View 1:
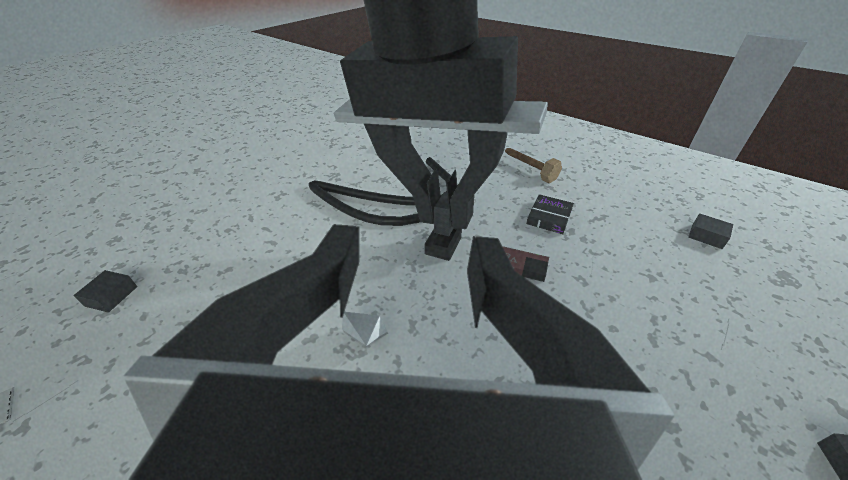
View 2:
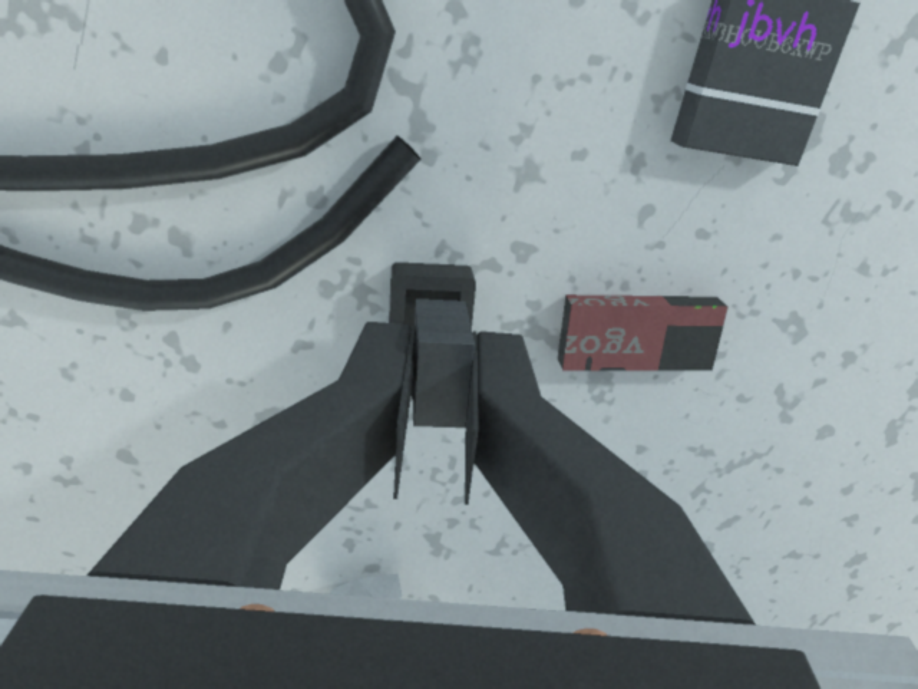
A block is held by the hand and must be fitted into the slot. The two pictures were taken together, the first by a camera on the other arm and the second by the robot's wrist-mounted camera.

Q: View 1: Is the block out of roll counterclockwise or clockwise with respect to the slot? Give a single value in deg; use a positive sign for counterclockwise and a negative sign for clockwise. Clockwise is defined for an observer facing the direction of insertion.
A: 0

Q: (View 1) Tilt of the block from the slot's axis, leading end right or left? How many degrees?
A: Right, 1°

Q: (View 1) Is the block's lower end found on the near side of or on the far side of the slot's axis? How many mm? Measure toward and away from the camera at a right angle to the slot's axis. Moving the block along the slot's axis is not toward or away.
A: Far side, 1 mm
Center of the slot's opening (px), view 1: (443, 236)
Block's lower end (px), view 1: (446, 226)
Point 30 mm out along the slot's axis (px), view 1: (445, 198)
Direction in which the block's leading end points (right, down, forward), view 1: [0.02, 0.77, 0.64]
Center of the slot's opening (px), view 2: (430, 331)
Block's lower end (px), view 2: (437, 339)
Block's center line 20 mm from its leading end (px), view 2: (443, 385)
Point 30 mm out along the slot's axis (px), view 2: (440, 404)
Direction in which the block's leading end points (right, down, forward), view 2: [-0.08, -0.43, 0.90]
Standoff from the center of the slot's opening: 7 mm
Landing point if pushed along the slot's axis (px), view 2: (435, 324)
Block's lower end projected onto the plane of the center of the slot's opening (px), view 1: (445, 235)
